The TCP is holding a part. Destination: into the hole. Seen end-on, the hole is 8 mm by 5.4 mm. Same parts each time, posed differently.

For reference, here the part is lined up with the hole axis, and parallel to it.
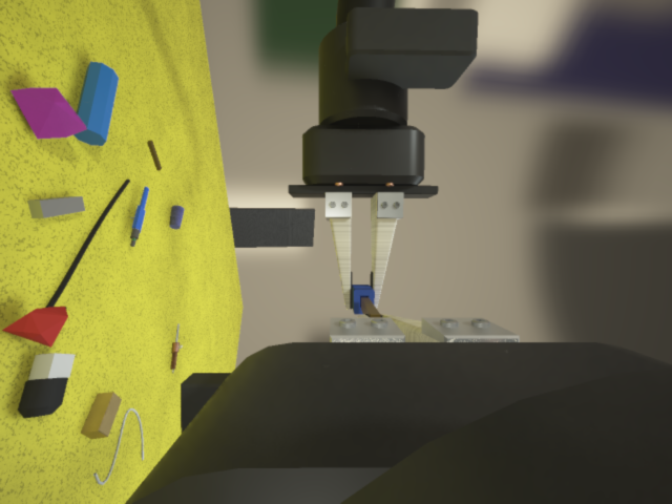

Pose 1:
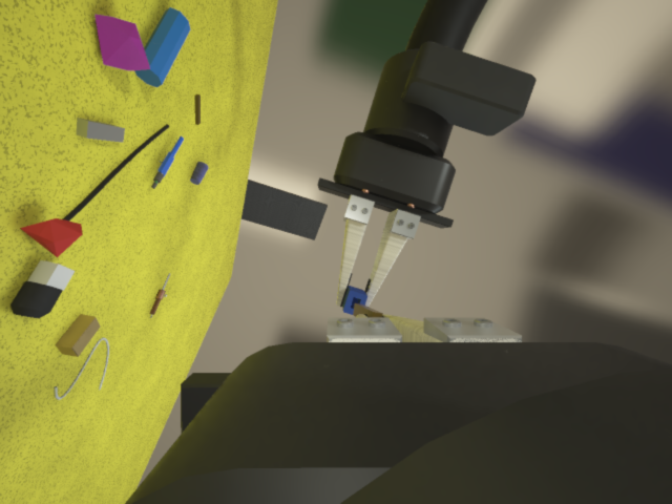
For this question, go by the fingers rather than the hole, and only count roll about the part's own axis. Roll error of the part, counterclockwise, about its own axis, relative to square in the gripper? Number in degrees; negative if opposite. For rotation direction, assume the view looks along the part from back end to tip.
-9

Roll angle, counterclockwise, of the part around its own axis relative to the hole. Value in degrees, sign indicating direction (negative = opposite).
8

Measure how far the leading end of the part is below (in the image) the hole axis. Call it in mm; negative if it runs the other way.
0.1

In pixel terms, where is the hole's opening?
(355, 303)

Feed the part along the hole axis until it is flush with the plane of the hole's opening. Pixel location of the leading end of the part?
(355, 304)

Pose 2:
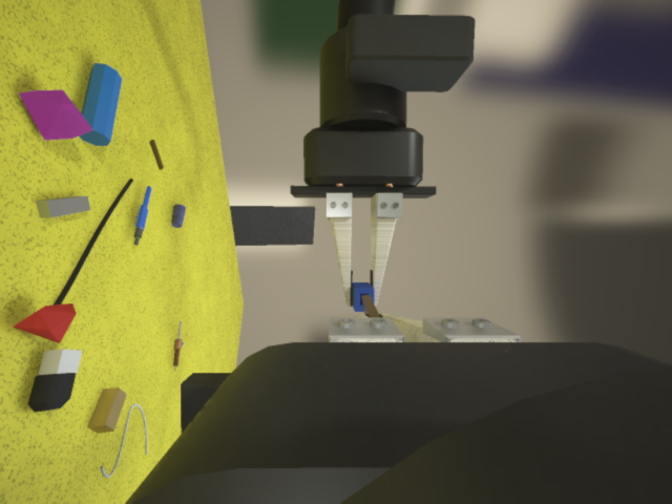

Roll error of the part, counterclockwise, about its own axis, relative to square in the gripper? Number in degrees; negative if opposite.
6

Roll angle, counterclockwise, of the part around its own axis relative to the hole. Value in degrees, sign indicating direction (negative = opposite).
6

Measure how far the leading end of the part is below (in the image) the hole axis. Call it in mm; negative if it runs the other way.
-1.3

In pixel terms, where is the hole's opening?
(364, 299)

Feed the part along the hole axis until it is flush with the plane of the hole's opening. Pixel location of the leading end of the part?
(364, 297)
